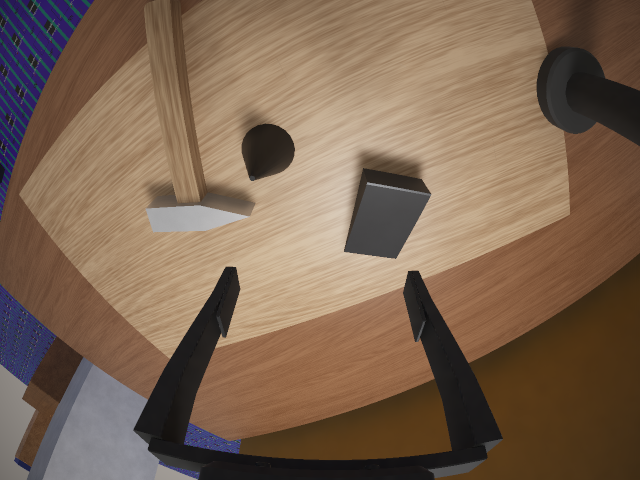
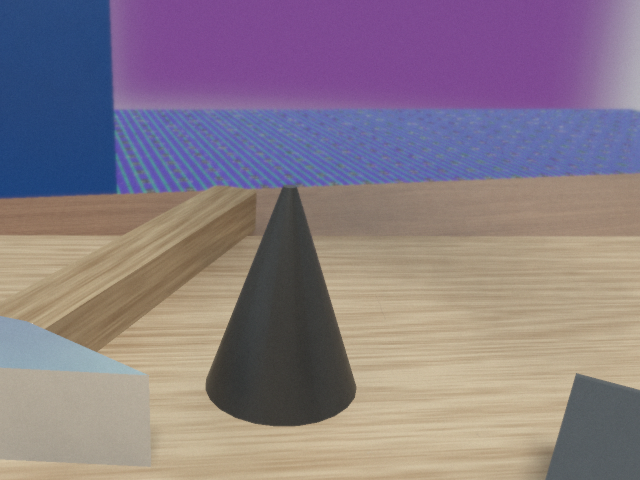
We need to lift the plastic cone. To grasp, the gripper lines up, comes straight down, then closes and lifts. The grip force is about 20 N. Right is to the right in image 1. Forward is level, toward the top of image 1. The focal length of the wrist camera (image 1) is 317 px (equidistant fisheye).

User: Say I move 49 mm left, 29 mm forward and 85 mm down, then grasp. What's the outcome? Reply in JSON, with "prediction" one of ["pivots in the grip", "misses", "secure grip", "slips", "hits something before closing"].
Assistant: {"prediction": "secure grip"}

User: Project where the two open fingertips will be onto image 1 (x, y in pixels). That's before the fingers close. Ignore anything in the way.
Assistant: (199, 176) and (322, 175)

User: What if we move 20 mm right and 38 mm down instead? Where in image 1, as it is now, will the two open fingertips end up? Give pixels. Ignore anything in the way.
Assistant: (279, 242) and (422, 245)

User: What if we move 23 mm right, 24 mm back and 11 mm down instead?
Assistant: (281, 296) and (428, 297)

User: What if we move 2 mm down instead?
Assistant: (239, 276) and (404, 279)

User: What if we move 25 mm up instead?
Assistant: (228, 308) and (413, 312)
